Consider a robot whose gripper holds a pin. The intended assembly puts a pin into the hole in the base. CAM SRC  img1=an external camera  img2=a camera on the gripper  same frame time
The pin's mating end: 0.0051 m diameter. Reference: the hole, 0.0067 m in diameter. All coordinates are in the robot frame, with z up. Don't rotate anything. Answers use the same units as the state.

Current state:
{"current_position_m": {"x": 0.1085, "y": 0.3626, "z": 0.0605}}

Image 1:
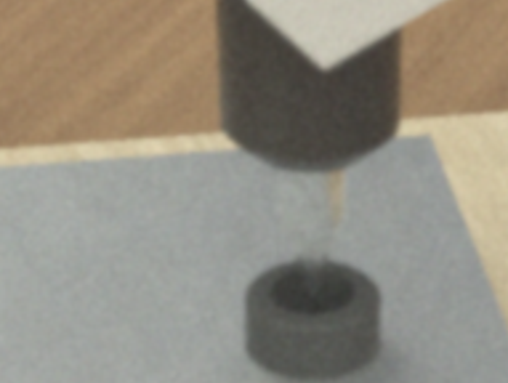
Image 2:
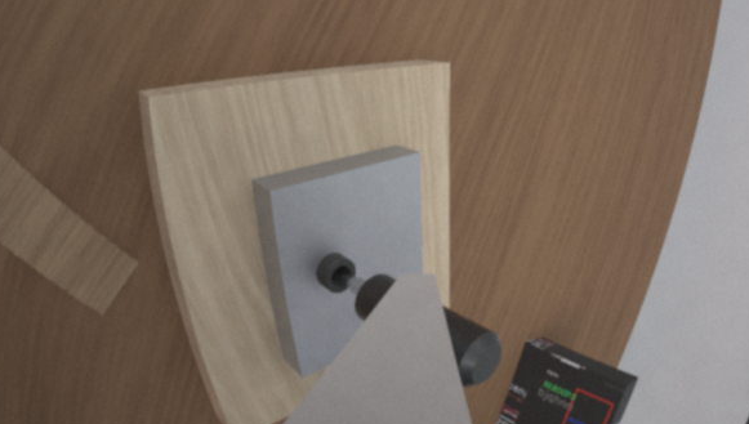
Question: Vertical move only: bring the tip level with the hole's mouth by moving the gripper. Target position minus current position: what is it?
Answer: {"x": 0.0000, "y": 0.0000, "z": -0.0002}

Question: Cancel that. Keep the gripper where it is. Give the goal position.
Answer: {"x": 0.1085, "y": 0.3626, "z": 0.0605}
